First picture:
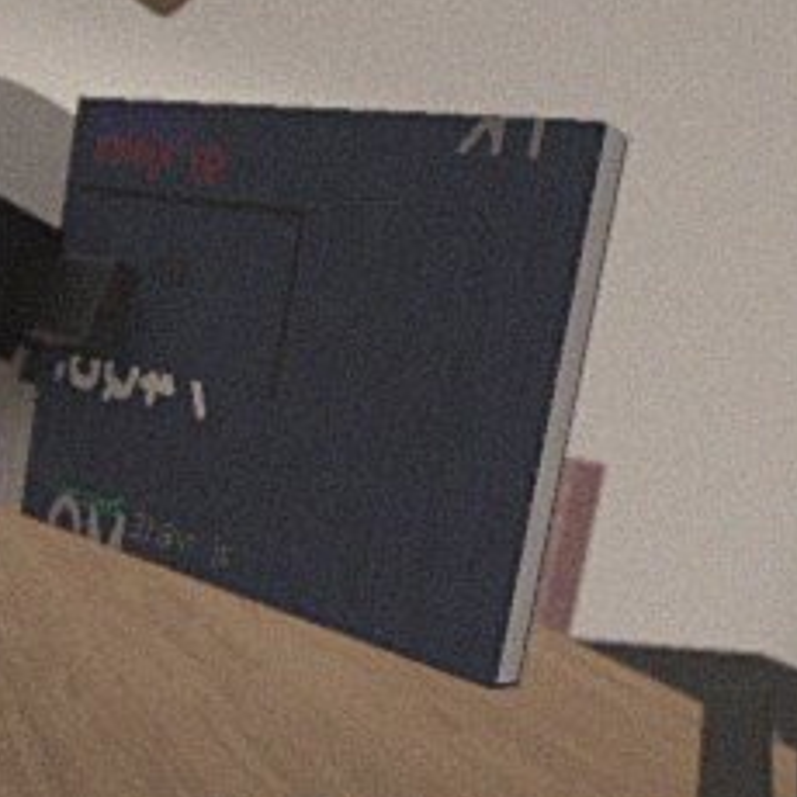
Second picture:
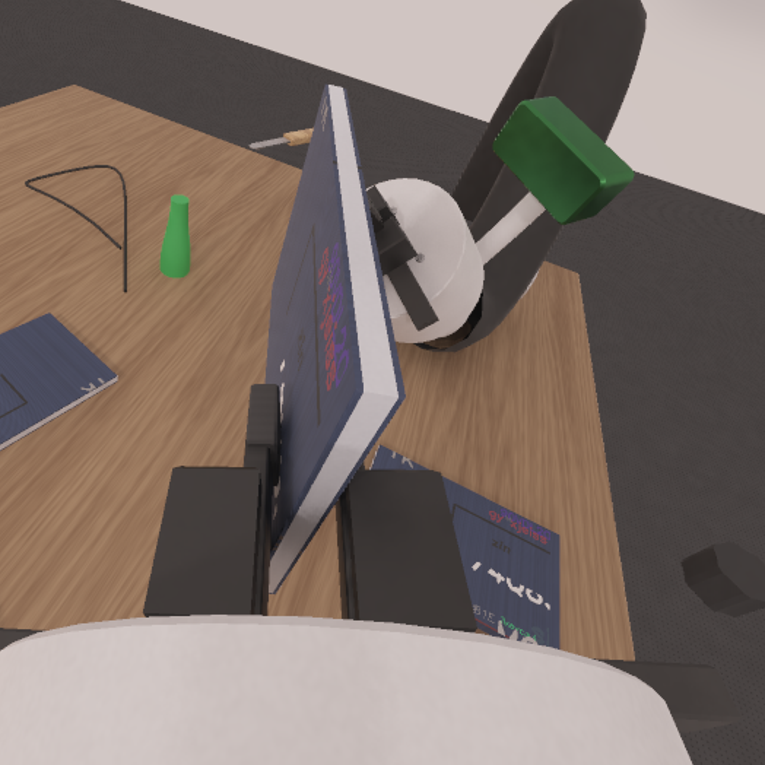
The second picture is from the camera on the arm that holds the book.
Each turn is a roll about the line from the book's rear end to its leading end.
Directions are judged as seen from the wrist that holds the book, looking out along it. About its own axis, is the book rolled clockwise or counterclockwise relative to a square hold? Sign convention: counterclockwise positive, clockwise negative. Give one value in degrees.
-15

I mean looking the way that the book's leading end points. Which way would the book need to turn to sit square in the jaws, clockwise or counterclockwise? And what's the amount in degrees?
Counterclockwise, 15 degrees
